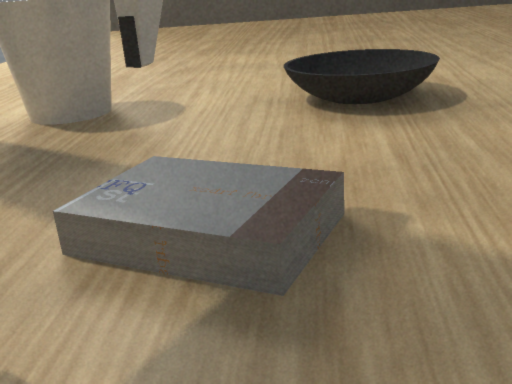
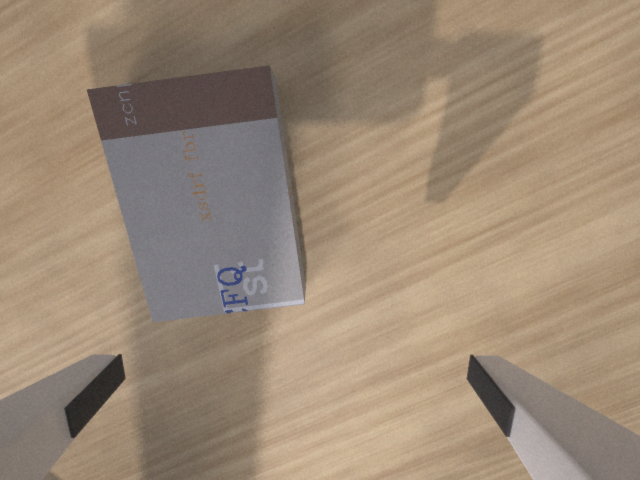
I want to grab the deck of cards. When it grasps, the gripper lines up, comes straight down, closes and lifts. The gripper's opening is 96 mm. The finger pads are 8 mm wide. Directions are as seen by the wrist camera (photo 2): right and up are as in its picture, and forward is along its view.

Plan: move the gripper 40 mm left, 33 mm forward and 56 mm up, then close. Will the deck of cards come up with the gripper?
Yes.
